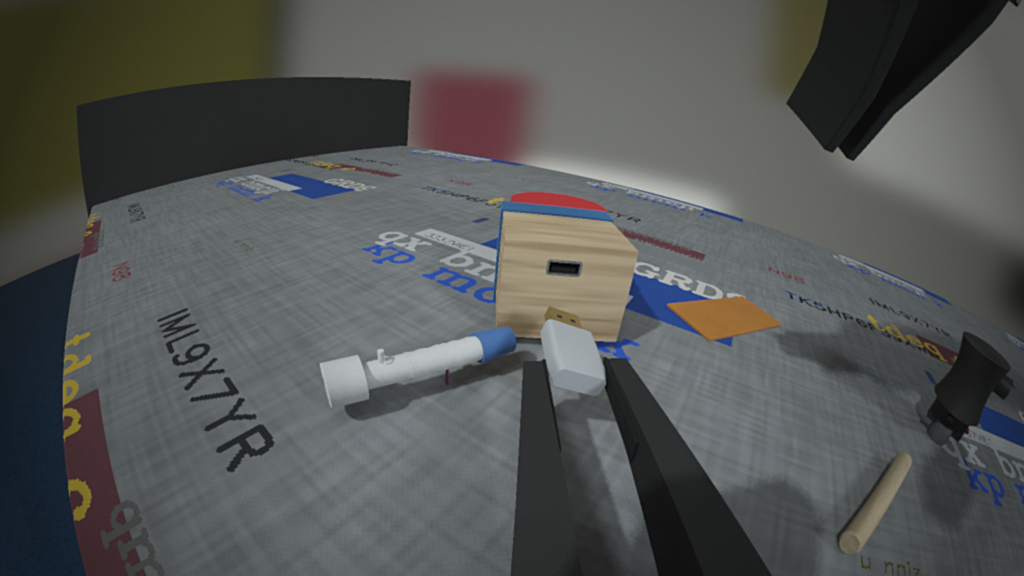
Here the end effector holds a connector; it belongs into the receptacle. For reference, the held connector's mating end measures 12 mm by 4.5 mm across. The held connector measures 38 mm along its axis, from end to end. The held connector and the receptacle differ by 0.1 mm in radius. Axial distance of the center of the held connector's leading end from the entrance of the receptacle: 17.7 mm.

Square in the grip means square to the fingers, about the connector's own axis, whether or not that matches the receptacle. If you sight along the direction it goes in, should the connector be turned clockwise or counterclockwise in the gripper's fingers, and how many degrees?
Counterclockwise, 21.4 degrees
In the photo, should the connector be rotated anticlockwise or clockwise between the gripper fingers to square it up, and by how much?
It should be rotated 21.4° anticlockwise between the fingers.
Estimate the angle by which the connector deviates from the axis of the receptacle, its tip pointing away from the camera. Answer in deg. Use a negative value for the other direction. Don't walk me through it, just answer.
0.0
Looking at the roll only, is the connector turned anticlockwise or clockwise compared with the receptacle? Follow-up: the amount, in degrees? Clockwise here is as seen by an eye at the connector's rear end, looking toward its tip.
Clockwise, 16.3 degrees
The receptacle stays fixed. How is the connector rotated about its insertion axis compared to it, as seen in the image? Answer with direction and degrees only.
clockwise 16.3 degrees
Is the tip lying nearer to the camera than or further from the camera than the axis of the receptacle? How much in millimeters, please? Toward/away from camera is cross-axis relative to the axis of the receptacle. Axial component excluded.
Further, 9.4 mm
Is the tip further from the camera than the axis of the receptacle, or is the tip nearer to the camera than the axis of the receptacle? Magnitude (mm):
Further, 9.4 mm
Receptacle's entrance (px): (564, 268)
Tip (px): (561, 315)
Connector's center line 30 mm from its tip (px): (575, 366)
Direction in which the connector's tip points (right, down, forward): [-0.03, -0.43, 0.90]
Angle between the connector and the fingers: 0.2 degrees
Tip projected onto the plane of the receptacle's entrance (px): (554, 293)
